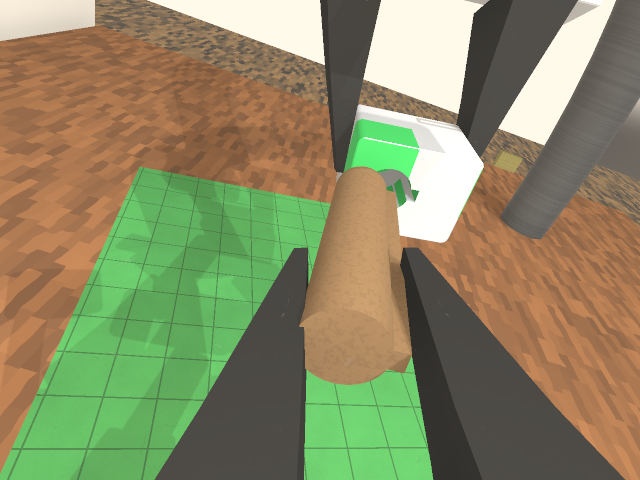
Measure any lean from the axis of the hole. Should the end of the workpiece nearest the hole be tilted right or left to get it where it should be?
left
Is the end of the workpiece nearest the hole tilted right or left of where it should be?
right
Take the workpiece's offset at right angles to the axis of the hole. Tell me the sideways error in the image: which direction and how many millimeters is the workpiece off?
Left, 9.5 mm
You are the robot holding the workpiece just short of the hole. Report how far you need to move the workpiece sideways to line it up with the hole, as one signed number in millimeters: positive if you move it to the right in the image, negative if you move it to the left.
+9.5 mm
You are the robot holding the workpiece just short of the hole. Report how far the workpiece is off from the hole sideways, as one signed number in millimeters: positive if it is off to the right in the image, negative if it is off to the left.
-9.5 mm
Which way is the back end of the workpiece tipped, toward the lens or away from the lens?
Toward the lens
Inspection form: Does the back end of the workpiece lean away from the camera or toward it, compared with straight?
The back end leans 10.1° toward the camera.
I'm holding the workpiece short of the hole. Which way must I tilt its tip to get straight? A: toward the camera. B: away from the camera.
A
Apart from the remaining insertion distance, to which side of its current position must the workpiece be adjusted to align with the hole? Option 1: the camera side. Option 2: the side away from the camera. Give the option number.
2
